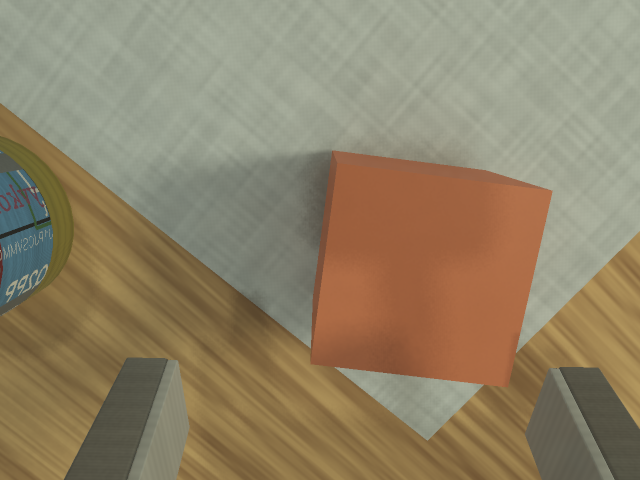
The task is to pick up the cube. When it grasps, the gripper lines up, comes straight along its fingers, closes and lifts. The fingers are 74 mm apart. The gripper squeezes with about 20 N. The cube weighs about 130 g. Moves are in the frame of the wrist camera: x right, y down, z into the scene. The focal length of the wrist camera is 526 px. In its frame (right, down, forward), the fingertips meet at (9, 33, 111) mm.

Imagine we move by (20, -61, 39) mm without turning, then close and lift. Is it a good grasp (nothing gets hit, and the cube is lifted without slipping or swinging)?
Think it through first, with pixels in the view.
Open fingertips: (289, 139) and (549, 145)
Their height above the table: 28 mm
Way in: clear.
The fingers overlap it by 31 mm from their tips.
Width at the pads: 53 mm
Once gripped, the pads press on it head-on.
Weight: about 130 g
Center of mass: (409, 254)
The pads can hold that.
Answer: Yes.
